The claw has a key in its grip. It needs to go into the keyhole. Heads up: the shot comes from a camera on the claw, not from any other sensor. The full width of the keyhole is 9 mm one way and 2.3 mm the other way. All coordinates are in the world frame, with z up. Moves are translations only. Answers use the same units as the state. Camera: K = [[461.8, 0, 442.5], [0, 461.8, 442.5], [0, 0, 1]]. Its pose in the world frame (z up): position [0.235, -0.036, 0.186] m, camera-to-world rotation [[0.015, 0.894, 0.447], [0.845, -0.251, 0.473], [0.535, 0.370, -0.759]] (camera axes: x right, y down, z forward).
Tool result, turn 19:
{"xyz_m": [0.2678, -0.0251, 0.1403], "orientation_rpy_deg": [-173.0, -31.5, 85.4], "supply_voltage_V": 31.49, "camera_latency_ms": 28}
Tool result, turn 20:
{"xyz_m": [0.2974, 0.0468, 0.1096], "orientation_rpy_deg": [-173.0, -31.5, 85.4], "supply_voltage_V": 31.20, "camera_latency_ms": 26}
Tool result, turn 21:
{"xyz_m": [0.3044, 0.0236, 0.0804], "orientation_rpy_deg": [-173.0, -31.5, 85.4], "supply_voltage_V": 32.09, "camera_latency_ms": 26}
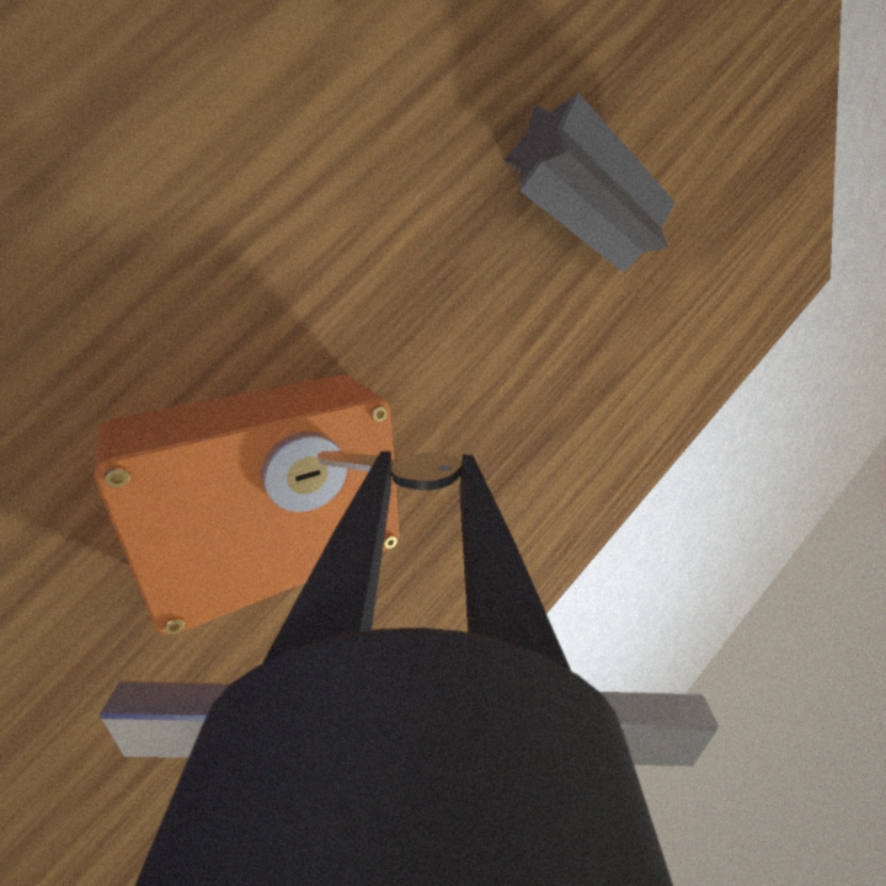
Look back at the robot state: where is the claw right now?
[0.3044, 0.0236, 0.0804]
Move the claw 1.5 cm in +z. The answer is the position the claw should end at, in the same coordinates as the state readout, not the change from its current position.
[0.3044, 0.0236, 0.0954]
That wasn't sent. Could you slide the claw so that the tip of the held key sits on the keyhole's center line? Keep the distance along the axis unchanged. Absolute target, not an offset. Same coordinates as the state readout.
[0.3151, 0.0205, 0.0804]
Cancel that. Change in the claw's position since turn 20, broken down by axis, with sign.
[0.0070, -0.0232, -0.0292]
